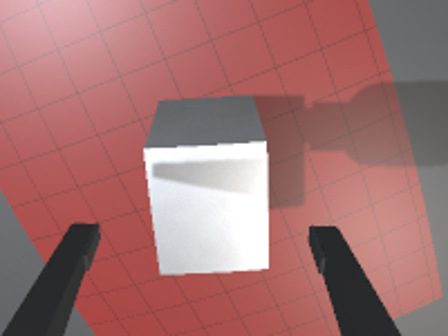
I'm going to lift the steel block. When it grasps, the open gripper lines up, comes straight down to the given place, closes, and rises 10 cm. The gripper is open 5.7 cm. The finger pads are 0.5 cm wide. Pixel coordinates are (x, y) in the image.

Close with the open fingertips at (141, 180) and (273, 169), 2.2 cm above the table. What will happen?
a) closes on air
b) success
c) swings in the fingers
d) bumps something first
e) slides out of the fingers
b
